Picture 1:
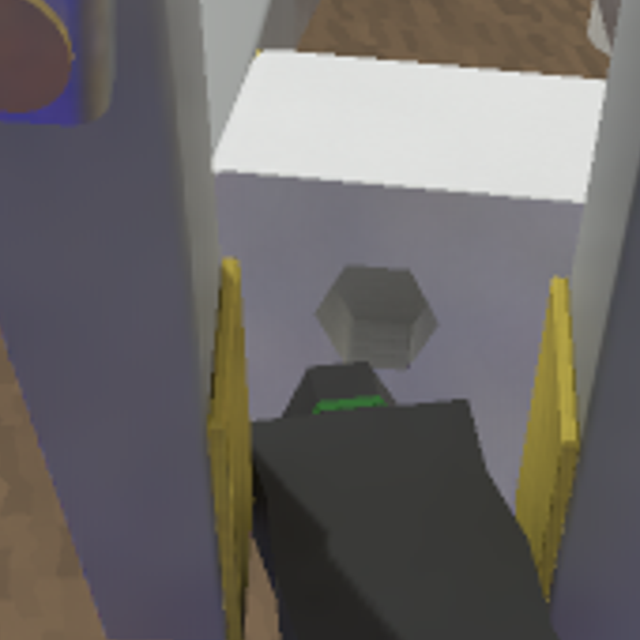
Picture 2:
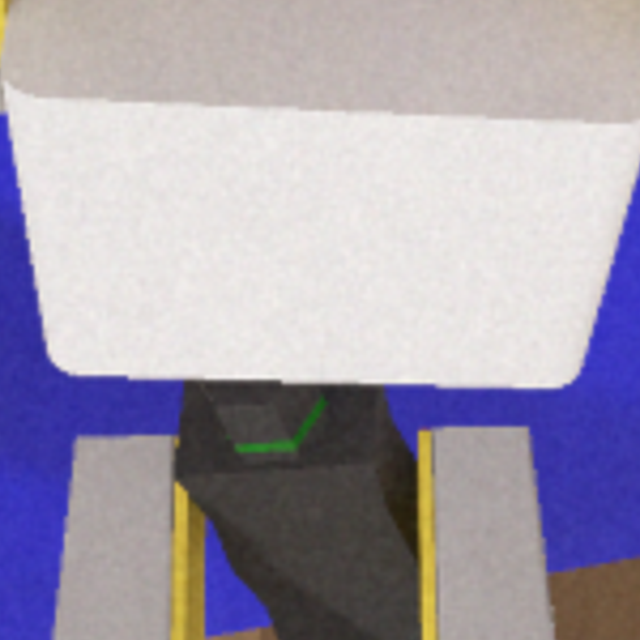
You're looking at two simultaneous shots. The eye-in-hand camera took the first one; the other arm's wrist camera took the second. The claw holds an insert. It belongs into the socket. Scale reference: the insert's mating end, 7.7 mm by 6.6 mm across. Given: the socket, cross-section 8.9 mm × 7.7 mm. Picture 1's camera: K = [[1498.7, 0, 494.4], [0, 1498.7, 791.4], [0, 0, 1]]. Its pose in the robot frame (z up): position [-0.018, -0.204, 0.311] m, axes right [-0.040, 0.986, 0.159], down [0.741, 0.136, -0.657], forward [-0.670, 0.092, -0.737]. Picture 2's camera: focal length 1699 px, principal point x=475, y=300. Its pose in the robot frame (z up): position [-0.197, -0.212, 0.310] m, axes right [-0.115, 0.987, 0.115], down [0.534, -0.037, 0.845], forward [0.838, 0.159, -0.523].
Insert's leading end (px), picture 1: x=339, y=407
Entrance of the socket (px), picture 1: x=376, y=319
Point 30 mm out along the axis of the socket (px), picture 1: x=330, y=573
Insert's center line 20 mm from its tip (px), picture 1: x=399, y=597
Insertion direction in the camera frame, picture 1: [0.03, -0.70, 0.71]
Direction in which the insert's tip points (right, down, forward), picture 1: [-0.24, -0.70, 0.67]
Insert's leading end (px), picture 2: x=248, y=363
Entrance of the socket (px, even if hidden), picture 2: x=272, y=242
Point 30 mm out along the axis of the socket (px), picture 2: x=267, y=491
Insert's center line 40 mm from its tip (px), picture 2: x=378, y=618
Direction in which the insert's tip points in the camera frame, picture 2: [-0.16, -0.56, -0.81]
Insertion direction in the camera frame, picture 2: [0.11, -0.58, -0.81]
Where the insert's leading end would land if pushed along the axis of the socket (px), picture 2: x=248, y=244
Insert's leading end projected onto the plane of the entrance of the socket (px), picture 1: x=358, y=313
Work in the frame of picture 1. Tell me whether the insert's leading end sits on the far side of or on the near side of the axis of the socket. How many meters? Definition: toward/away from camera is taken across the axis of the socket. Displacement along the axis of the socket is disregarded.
0.0000 m
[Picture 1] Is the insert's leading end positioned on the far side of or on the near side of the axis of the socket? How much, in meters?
0.0000 m
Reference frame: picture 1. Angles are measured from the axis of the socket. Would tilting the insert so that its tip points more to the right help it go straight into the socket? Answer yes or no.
yes
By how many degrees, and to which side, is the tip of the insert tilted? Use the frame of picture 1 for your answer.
15° to the left
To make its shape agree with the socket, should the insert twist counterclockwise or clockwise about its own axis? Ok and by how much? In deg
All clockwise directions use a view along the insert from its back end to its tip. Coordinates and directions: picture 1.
Clockwise, 3°
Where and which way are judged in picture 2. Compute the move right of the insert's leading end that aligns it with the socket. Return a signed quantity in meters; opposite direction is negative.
+0.0014
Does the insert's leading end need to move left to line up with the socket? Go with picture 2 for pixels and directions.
No
